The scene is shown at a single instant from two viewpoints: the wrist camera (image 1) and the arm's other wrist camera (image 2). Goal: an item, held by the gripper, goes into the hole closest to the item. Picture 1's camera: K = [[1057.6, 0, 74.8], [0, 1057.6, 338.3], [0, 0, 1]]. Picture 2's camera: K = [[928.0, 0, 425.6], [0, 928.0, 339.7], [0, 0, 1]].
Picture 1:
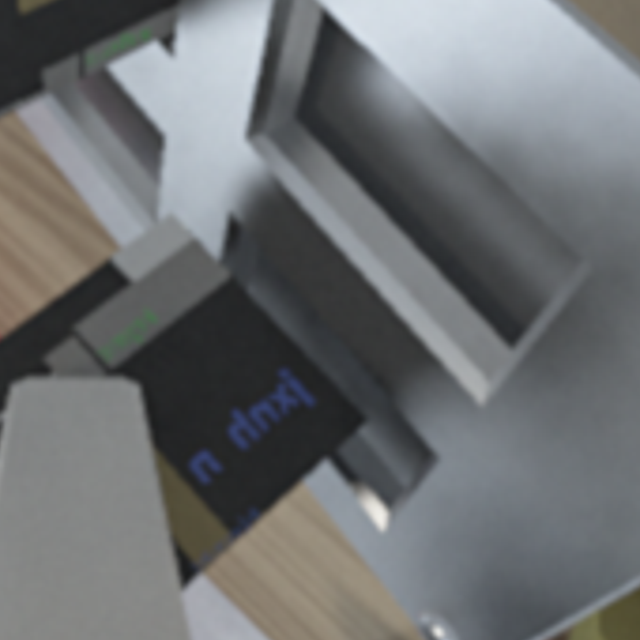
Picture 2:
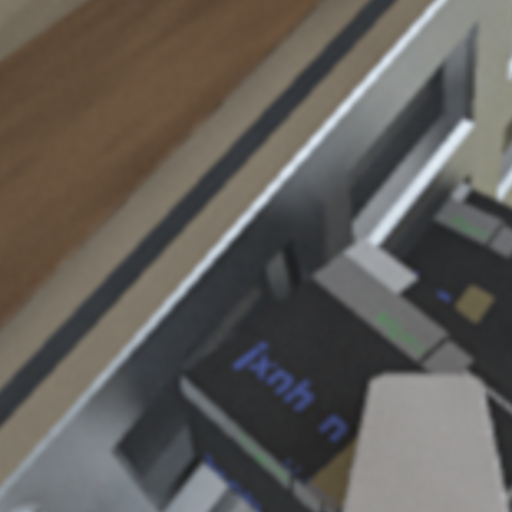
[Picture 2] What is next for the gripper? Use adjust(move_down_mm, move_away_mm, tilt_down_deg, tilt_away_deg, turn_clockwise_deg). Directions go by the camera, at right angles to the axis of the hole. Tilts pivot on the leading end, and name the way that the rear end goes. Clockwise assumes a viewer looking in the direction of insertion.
adjust(6.6, -0.8, -10, 0, -9)
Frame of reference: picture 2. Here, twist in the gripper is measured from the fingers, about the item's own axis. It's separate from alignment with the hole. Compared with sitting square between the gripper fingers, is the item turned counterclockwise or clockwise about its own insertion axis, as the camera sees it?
Clockwise
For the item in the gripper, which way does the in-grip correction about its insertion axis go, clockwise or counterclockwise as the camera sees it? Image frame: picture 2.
counterclockwise
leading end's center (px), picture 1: (244,344)
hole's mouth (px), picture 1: (308,374)
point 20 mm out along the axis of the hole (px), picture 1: (139,477)
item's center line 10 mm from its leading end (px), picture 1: (173,402)
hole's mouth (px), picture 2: (225,379)
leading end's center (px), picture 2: (276,343)
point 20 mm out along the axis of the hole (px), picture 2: (370,467)
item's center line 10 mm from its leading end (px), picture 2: (339,396)
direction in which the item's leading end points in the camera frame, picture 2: [-0.75, -0.60, 0.29]
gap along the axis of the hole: 2.7 mm
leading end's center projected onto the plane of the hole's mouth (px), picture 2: (257,332)
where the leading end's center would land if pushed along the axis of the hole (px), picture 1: (266,332)
